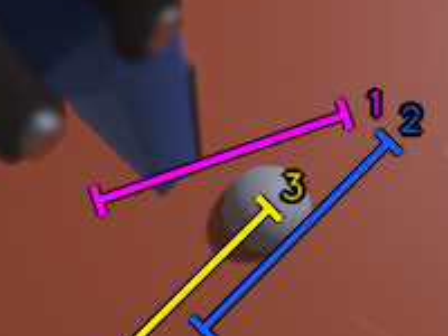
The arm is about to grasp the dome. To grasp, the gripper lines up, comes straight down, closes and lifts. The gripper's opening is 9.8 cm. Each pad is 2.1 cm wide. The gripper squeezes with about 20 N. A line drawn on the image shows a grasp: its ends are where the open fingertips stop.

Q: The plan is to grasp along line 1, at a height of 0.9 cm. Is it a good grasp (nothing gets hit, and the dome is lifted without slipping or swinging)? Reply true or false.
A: false
